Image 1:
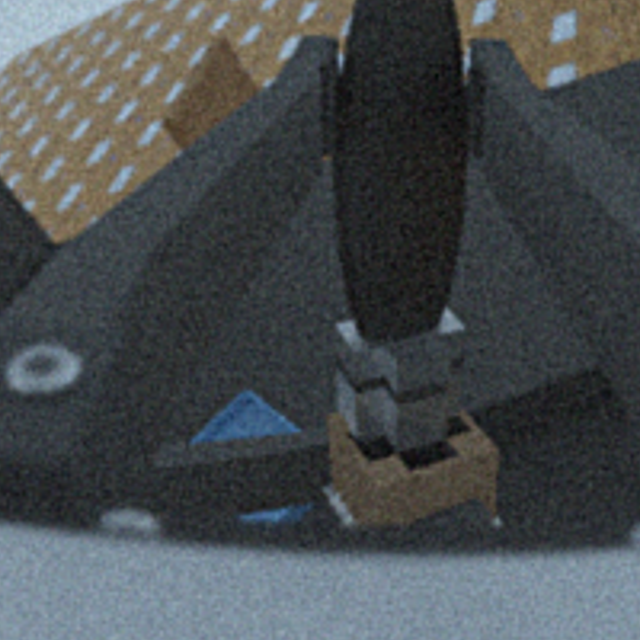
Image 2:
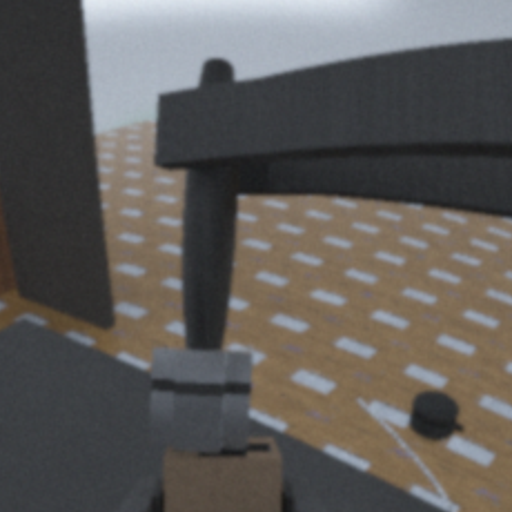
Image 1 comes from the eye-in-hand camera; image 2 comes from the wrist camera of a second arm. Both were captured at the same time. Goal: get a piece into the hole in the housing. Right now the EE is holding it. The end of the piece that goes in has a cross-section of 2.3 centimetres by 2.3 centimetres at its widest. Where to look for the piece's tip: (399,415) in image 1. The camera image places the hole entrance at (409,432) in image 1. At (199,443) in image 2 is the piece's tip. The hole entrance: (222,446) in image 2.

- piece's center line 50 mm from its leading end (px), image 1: (401,203)
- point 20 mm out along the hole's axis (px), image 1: (407,352)
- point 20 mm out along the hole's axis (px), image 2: (222,364)
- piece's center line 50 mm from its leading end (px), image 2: (209,235)
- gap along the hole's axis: 1 mm
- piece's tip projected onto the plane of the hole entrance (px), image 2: (200,446)
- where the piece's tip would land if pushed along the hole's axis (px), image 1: (399,417)
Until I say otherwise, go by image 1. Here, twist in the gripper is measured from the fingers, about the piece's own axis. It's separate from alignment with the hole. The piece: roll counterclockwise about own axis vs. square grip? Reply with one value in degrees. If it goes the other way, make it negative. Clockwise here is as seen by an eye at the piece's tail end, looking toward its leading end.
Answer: 23
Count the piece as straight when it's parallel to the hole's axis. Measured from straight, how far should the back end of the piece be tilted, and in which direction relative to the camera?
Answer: 2°, away from the camera
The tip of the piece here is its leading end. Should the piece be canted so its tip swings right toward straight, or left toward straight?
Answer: Right
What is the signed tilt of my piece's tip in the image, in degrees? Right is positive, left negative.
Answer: -2°
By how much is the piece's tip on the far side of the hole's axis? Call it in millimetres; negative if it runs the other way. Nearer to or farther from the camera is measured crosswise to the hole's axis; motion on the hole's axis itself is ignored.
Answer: 5
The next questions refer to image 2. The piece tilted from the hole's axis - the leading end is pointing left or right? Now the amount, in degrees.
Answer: left, 3°
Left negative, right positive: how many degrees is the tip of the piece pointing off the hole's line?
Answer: -3°
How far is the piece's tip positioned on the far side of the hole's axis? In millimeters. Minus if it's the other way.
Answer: 0
